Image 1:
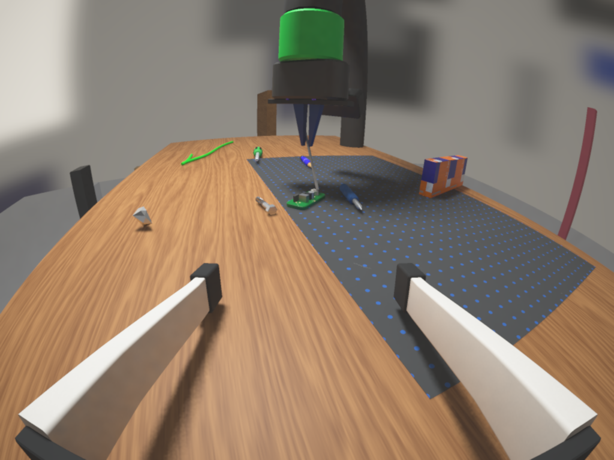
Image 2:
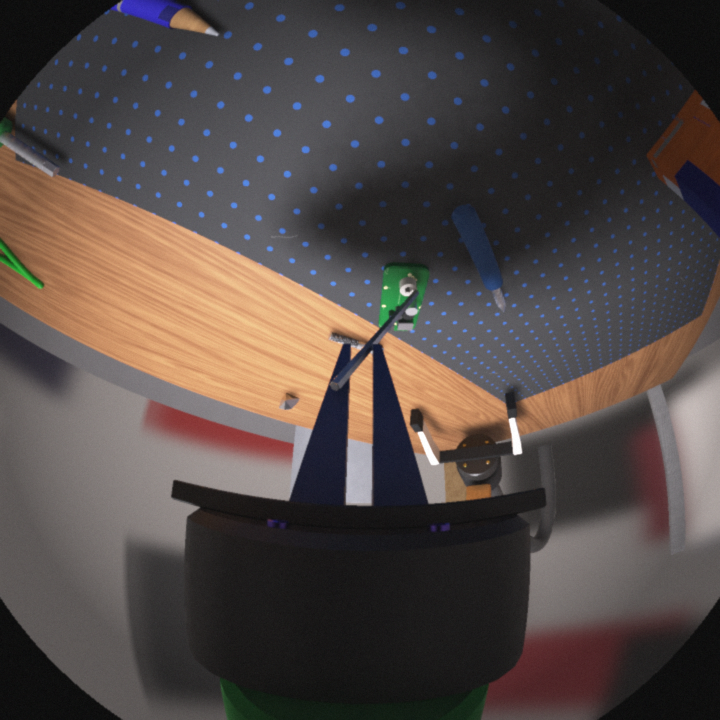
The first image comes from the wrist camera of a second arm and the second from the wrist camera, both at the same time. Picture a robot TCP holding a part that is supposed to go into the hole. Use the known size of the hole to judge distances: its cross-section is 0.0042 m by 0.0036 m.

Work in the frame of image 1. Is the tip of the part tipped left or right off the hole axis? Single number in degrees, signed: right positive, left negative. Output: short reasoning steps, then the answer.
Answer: Tip at (317, 190)
50 mm back along its center line: (309, 150)
If it were straight, that would be at (319, 147)
The difference has a component of 10.4 px left
At about 0.87 px/mm, that's 10.4 / 0.87 = 12.0 mm
Its rear end leans asin(12.0 / 50) = 14° that way, so its tip points right
Answer: 14

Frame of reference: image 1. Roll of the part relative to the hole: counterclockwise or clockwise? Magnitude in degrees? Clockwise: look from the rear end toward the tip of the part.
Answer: Can't tell exactly from this view: probably between 24° clockwise and 22° counterclockwise. A closer look or another angle would help.

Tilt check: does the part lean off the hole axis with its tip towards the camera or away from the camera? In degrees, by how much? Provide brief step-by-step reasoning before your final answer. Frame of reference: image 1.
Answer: If it were straight, the part would be seen about 73° from end-on
It's seen about 104° from end-on
Its rear end leans 104 - 73 = 31° away from the camera, so its tip points towards the camera
Answer: 31° towards

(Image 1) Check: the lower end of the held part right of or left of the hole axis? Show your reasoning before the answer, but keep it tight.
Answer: Tip at (317, 190), hole at (314, 190)
Gap along the axis ≈ 0.9 mm
Pushed straight in, it lands at (317, 190)
Its miss has a component of 2.8 px right
Scale that way ≈ 0.87 px/mm
Offset = 2.8 / 0.87 = 3.2 mm
Answer: Right
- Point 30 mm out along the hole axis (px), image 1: (315, 165)
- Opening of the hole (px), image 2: (408, 290)
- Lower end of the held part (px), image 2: (416, 292)
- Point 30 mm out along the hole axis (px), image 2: (414, 338)
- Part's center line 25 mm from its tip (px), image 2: (399, 311)
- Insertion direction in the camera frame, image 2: [0.02, -0.87, 0.50]
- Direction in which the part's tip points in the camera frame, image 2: [0.46, -0.54, 0.71]
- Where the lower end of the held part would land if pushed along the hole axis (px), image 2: (416, 291)

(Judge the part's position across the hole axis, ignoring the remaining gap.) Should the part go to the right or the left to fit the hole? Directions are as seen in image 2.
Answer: It should go to the left.

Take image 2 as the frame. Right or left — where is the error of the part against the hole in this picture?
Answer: Right

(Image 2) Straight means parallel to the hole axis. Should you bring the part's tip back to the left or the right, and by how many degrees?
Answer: The left, 20°
